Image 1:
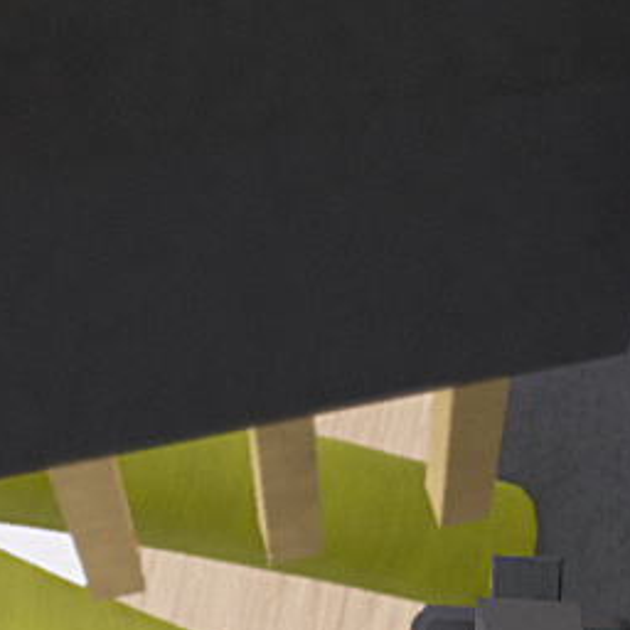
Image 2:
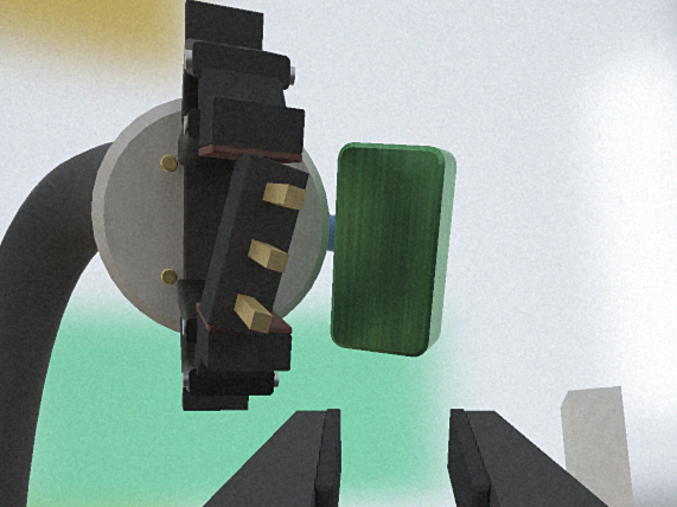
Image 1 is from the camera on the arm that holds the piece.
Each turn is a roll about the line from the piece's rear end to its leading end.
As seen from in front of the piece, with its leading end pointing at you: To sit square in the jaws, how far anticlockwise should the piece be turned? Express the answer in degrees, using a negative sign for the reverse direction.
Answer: 13
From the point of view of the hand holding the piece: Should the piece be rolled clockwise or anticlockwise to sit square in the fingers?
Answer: Clockwise
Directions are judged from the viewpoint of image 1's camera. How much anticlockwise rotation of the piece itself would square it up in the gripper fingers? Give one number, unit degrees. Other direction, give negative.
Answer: -13
